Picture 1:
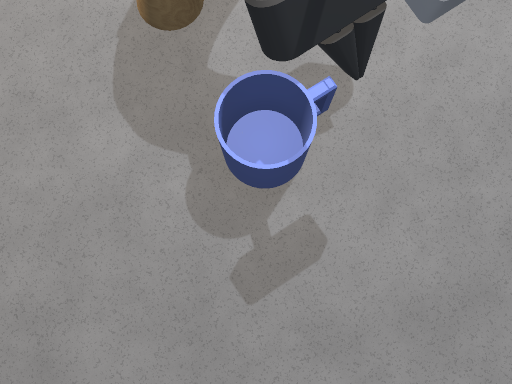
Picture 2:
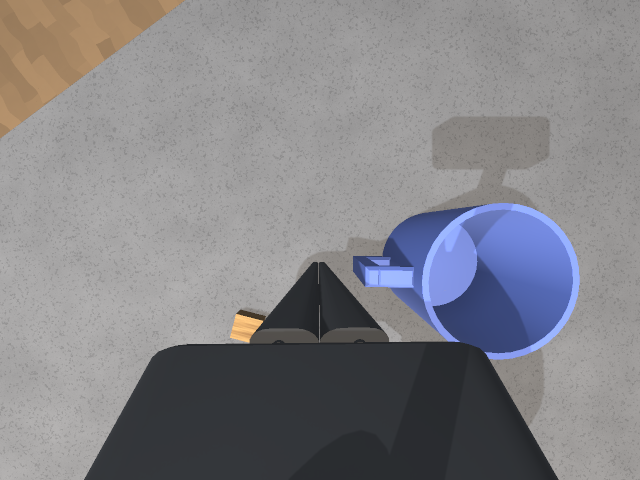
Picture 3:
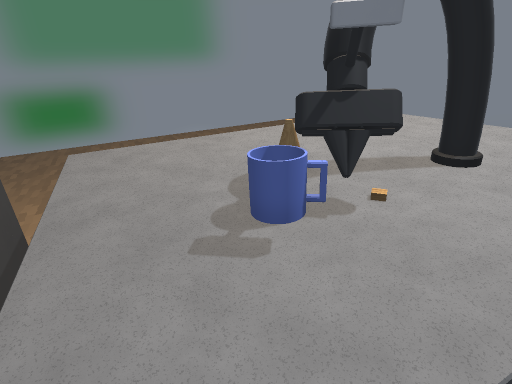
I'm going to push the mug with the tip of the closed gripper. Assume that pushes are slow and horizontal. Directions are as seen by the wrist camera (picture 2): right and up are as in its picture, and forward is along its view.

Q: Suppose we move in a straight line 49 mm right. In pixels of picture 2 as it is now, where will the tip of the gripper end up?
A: (393, 272)

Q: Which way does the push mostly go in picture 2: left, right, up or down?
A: right

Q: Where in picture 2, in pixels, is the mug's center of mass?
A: (443, 267)

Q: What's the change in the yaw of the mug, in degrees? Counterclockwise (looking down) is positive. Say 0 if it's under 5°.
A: 0

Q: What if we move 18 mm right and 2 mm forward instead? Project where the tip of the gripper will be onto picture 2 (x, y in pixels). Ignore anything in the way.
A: (345, 271)
